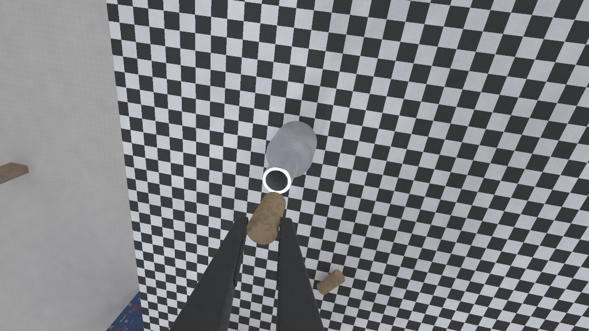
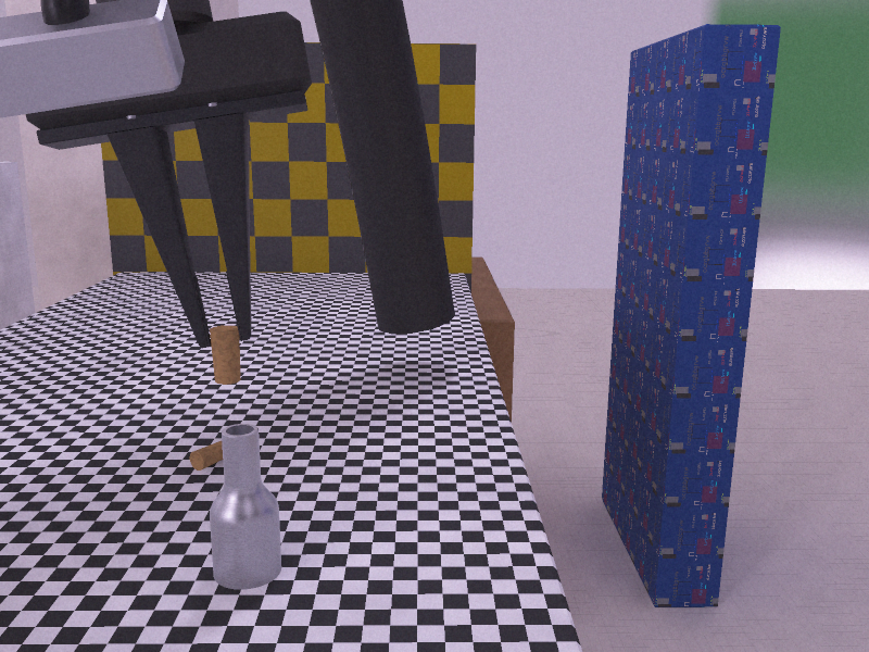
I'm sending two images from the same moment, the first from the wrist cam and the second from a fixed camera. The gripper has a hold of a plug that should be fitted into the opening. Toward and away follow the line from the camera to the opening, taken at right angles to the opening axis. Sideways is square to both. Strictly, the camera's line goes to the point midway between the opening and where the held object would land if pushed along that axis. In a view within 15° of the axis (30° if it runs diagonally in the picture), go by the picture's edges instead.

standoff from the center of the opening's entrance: 24.8 mm
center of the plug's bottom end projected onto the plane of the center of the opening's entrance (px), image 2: (230, 430)
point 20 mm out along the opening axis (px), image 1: (268, 197)
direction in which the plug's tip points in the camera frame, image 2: [0.00, 0.97, 0.26]
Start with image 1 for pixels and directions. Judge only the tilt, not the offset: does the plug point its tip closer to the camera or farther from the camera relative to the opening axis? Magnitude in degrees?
farther, 1°
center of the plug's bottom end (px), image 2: (227, 380)
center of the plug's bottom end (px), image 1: (274, 202)
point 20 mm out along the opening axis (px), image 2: (237, 389)
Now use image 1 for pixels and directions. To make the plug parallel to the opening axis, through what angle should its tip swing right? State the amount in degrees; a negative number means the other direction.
0
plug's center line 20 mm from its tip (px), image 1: (264, 225)
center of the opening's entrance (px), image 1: (276, 180)
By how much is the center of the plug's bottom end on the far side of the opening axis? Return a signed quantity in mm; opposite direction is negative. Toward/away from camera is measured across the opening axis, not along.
-1.8
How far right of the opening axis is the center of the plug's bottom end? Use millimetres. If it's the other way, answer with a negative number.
3.7
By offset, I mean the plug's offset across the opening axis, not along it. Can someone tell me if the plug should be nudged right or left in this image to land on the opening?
It should be nudged left.
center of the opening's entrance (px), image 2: (239, 430)
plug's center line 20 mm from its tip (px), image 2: (225, 338)
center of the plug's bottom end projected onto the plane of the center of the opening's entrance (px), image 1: (283, 181)
